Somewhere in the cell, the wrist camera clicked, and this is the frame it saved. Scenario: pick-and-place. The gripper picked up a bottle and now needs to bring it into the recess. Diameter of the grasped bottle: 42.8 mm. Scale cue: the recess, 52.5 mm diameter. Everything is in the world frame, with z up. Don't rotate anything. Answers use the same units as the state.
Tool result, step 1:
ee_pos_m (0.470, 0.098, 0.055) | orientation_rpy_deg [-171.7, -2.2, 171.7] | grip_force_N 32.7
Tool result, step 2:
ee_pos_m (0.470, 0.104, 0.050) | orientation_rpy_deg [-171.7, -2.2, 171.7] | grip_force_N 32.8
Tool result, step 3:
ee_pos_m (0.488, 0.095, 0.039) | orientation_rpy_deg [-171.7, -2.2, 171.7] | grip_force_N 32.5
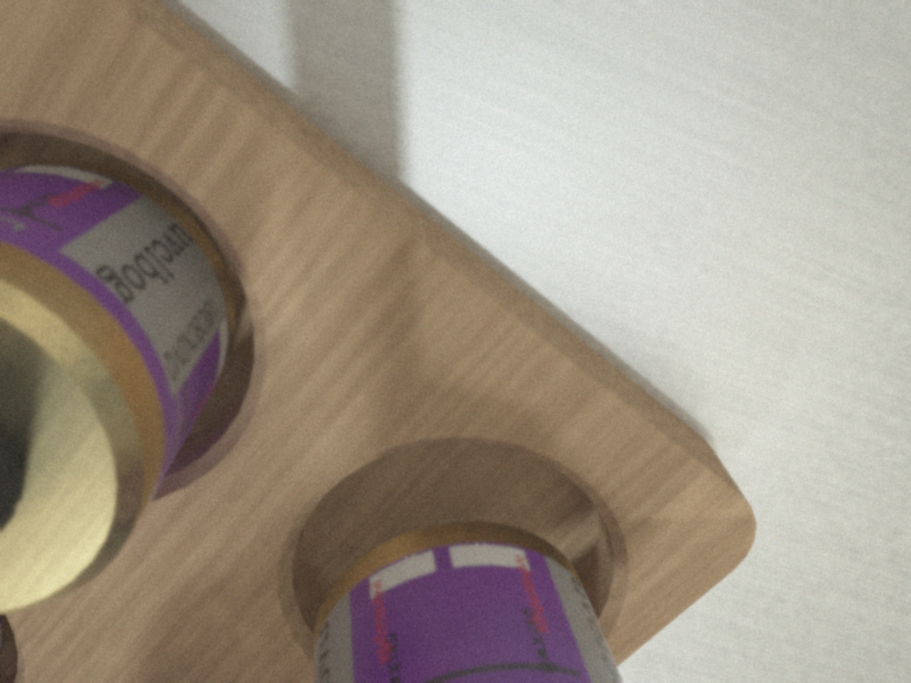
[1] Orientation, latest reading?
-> [-171.7, -2.2, 171.7]

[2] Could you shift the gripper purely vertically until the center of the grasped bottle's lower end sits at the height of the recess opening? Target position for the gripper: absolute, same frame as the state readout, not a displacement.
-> (0.488, 0.095, 0.036)

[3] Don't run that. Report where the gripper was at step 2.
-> (0.470, 0.104, 0.050)
